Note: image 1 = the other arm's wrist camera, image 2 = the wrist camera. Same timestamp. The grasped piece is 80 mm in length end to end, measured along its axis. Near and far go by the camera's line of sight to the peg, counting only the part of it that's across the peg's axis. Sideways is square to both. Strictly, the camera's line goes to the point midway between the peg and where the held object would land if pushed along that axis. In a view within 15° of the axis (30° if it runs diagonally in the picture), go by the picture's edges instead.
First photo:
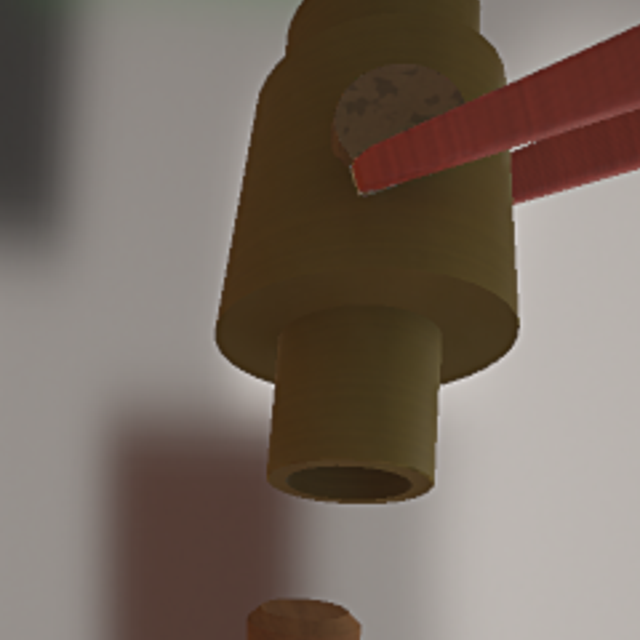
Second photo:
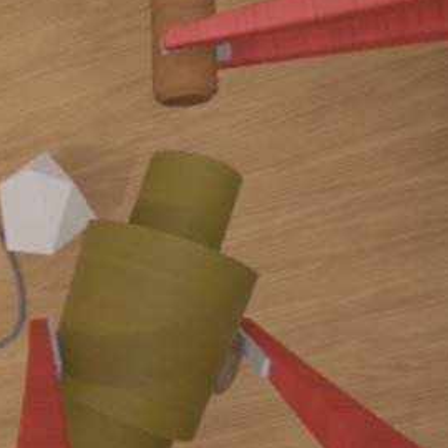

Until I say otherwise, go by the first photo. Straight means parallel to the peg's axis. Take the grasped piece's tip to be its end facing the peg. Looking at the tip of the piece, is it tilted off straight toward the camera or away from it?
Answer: Toward
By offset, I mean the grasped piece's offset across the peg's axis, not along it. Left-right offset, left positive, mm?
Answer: -5.5 mm
